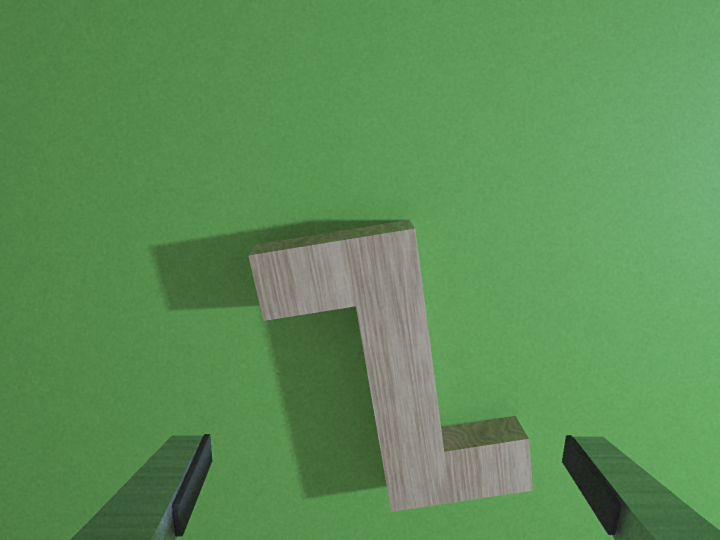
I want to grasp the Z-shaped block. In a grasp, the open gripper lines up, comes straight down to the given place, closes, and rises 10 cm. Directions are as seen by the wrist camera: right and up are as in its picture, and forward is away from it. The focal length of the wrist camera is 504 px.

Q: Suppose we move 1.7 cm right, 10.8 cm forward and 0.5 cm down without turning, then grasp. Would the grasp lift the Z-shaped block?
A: Yes

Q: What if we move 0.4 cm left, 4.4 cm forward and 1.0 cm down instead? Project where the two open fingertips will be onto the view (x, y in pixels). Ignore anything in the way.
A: (241, 428) and (489, 428)

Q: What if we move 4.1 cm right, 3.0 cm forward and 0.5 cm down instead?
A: (396, 427) and (668, 427)

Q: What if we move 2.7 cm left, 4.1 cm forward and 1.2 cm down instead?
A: (159, 440) and (413, 440)

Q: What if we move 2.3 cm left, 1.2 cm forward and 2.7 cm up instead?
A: (127, 314) and (446, 318)
